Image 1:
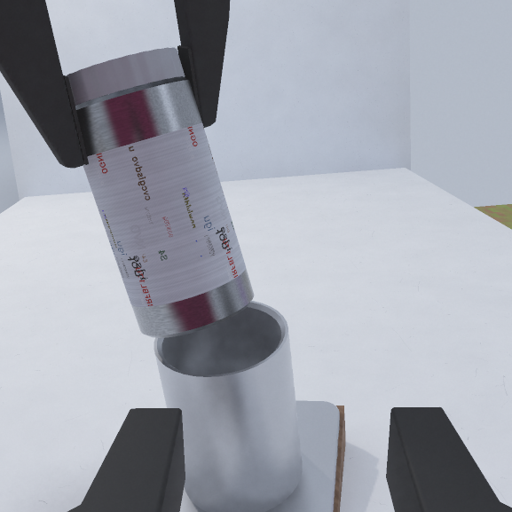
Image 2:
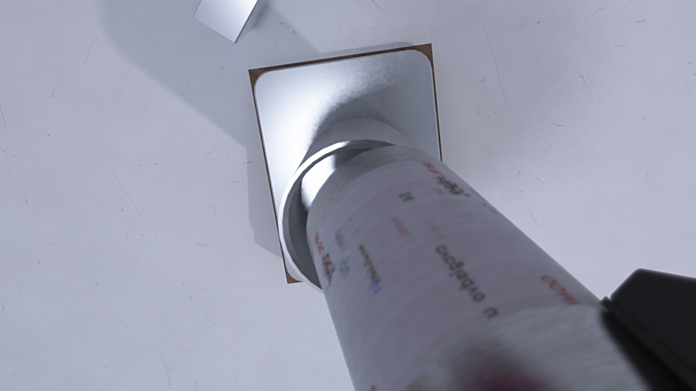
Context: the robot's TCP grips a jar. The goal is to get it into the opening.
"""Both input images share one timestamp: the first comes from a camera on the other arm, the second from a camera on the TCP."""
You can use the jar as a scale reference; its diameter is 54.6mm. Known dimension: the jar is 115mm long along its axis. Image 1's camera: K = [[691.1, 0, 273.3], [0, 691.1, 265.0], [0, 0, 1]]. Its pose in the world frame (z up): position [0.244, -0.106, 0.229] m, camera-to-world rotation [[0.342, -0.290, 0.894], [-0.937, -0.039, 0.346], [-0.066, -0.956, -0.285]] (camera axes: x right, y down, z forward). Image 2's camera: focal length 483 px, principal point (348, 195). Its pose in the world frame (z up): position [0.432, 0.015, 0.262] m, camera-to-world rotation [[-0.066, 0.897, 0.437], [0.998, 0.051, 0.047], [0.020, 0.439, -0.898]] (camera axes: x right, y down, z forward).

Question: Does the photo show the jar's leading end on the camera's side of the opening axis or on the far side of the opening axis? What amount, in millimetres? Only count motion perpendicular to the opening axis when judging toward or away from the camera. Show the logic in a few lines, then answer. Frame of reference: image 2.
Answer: Image 2: leading end at (385, 220), opening at (364, 225)
Image 1: leading end at (198, 314), opening at (221, 334)
Let g be the gap along the axis, d the offset away from image 2's camera, and s the offset to the right in image 2
s ≈ 7.5 mm
In image 2 it looks -1.3 mm out along the axis: 0.3 g + 0.95 d - 0.07 s = -1.3
In image 1 it looks 10.8 mm out along the axis: 0.83 g + 0.53 d + 0.15 s = 10.8
Solving: g = 15.3 mm, d = -5.6 mm
Answer: 5.6 mm to the camera's side
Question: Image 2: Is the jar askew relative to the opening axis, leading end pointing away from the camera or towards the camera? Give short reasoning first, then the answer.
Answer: Leading end at (385, 220)
50 mm back along its center line: (446, 313)
If it were straight, that would be at (398, 281)
The difference has a component of 43.1 px away from the camera
At about 3.75 px/mm, that's 43.1 / 3.75 = 11.5 mm
Its tail end leans asin(11.5 / 50) = 13° that way, so its leading end points towards the camera
Answer: Towards
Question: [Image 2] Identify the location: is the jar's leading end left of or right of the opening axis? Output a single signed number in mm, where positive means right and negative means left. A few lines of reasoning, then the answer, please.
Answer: Leading end at (385, 220), opening at (364, 225)
Gap along the axis ≈ 15.3 mm
Pushed straight in, it lands at (382, 207)
Its miss has a component of 20.3 px right
Scale that way ≈ 2.69 px/mm
Offset = 20.3 / 2.69 = 7.5 mm
Answer: 7.5
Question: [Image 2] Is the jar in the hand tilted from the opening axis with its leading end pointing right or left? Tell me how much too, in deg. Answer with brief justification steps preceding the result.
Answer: Leading end at (385, 220)
50 mm back along its center line: (446, 313)
If it were straight, that would be at (398, 281)
The difference has a component of 43.7 px right
At about 4.12 px/mm, that's 43.7 / 4.12 = 10.6 mm
Its tail end leans asin(10.6 / 50) = 12° that way, so its leading end points left
Answer: 12° left
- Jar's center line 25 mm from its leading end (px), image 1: (182, 264)
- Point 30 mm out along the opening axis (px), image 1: (212, 280)
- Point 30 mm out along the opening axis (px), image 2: (366, 254)
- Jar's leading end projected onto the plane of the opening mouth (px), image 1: (203, 342)
